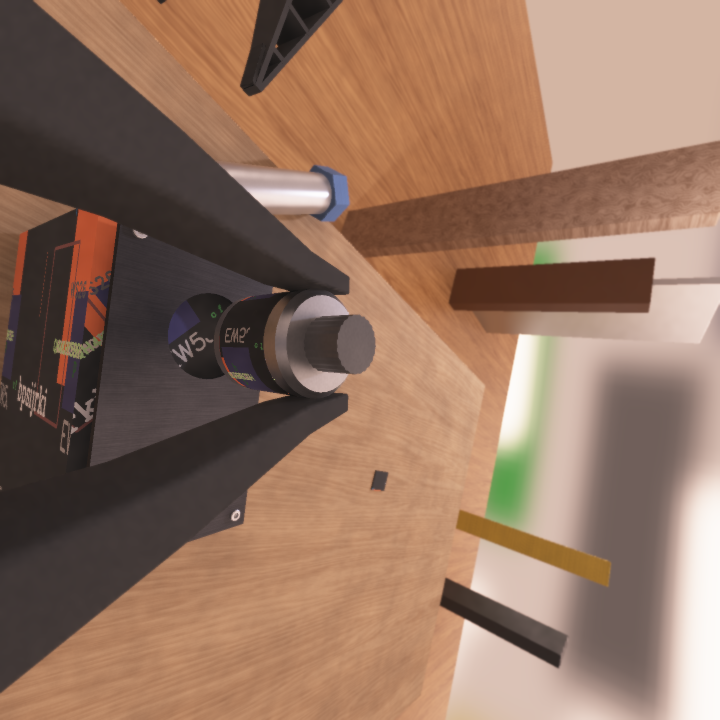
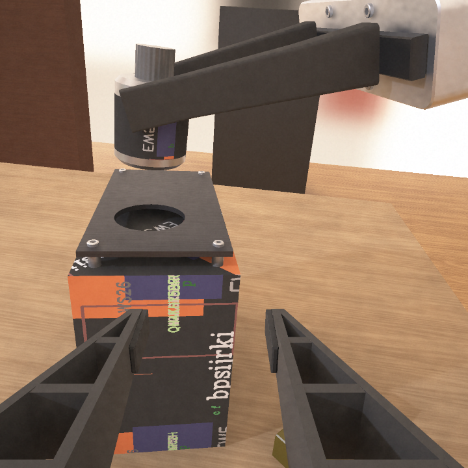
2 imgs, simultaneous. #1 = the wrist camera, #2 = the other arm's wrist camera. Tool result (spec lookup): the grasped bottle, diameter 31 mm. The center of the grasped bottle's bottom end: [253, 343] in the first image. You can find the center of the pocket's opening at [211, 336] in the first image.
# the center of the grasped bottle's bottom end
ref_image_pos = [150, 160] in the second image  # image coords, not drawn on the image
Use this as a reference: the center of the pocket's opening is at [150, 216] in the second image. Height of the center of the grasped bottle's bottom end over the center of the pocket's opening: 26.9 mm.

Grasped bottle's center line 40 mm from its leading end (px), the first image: [340, 344]
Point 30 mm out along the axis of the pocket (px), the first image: [261, 341]
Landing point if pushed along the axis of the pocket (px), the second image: [151, 215]
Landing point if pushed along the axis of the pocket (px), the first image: [209, 338]

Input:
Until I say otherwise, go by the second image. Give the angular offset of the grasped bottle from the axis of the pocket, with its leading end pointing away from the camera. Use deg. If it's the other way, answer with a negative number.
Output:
+3

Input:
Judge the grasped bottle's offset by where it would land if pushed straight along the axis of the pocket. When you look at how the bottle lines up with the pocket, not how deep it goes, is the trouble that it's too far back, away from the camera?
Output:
Yes

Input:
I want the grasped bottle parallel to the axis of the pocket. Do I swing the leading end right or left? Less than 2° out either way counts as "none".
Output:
Right
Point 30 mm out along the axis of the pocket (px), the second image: [148, 153]

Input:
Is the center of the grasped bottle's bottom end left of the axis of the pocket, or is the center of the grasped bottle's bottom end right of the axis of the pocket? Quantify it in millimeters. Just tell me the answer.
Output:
Right, 1 mm
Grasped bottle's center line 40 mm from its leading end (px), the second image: [154, 63]

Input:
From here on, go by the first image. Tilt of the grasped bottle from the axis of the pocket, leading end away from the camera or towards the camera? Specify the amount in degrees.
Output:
Away, 4°

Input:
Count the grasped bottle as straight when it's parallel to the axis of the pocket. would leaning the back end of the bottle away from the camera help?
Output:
yes
